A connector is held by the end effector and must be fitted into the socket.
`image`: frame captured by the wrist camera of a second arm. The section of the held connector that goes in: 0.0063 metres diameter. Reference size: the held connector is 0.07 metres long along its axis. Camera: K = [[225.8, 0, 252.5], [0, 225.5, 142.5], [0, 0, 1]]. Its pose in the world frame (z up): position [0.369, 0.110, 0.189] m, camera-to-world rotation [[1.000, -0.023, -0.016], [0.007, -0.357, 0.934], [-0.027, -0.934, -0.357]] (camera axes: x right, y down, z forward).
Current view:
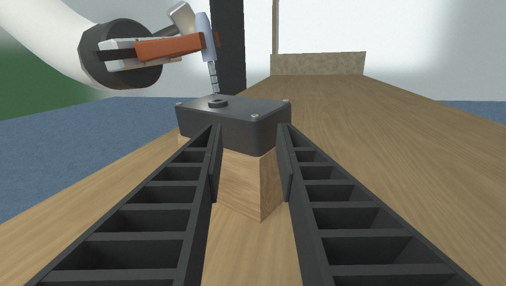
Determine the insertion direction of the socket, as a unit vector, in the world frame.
[0.05, 0.06, -1.00]
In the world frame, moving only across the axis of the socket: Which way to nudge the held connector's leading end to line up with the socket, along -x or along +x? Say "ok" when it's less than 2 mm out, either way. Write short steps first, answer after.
Move right ≈ 0.0 mm, along [0.98, 0.17, 0.06]
Move farther from the camera ≈ 0.0 mm, along [-0.18, 0.98, 0.05]
x: 0.0 × 0.98 + 0.0 × -0.18 = 0.0 mm
Answer: ok
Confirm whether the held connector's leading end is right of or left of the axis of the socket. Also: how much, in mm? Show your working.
Tip at (216, 92), socket at (217, 100)
Gap along the axis ≈ 8.0 mm
Pushed straight in, it lands at (217, 100)
Its miss has a component of 0.0 px right
Scale that way ≈ 1.0 px/mm
Offset = 0.0 / 1.0 = 0.0 mm
Answer: 0.0 mm
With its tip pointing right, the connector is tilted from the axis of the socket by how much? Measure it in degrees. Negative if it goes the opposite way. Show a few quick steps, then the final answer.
Tip at (216, 92)
50 mm back along its center line: (205, 38)
If it were straight, that would be at (208, 37)
The difference has a component of 3.3 px left
At about 1.11 px/mm, that's 3.3 / 1.11 = 3.0 mm
Its tail end leans asin(3.0 / 50) = 3° that way, so its tip points right
Answer: +3
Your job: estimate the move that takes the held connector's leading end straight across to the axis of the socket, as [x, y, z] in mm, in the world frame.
[0.0, 0.0, 0.0]
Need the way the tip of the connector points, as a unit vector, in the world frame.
[0.11, 0.03, -0.99]
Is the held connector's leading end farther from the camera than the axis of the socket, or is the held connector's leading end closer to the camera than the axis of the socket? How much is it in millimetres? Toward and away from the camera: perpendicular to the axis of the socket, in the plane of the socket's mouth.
Can't tell exactly from this view: probably between 10.0 mm closer and 9.0 mm farther. A closer look or another angle would help.
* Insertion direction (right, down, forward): [0.08, 0.91, 0.42]
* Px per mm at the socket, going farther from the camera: 0.2
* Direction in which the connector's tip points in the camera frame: [0.14, 0.91, 0.38]
